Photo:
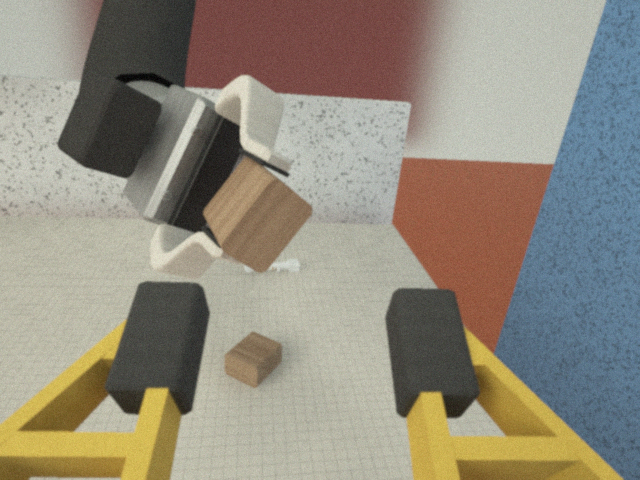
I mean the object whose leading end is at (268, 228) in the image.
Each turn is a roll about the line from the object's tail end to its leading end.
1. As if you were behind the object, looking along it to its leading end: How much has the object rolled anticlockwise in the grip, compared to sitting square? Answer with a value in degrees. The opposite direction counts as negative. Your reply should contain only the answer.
11

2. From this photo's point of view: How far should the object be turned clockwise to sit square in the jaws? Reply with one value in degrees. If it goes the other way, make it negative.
-11

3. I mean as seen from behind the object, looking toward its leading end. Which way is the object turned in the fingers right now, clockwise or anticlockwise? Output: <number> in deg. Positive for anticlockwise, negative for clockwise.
11

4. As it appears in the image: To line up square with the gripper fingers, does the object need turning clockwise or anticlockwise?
anticlockwise
